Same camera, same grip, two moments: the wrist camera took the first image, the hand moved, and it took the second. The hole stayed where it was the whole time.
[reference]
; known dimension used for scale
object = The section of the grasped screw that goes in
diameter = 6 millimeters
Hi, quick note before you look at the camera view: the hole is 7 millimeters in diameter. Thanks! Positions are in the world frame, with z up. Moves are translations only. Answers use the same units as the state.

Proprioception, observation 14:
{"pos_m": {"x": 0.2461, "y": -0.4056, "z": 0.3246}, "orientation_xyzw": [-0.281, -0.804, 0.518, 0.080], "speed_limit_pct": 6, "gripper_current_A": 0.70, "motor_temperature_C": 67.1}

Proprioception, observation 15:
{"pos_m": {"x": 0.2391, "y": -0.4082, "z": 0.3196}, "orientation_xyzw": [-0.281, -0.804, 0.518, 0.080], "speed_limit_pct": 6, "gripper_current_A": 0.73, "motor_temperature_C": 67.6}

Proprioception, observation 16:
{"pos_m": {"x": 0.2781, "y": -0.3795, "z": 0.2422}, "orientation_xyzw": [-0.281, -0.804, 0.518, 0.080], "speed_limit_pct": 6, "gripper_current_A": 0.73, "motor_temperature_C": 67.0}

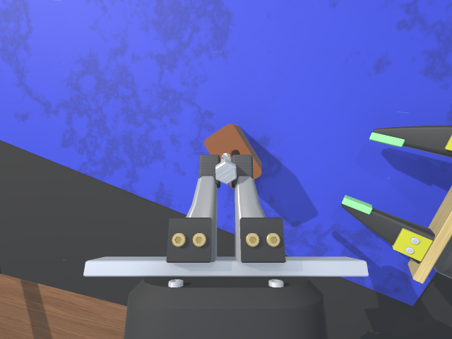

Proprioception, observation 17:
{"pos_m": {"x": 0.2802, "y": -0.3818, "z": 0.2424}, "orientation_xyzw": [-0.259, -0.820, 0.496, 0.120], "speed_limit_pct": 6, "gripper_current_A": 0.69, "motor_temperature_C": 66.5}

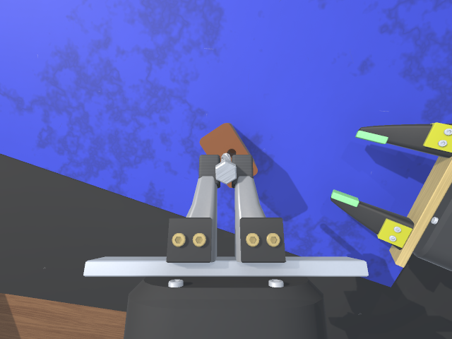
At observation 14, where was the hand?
{"x": 0.2461, "y": -0.4056, "z": 0.3246}
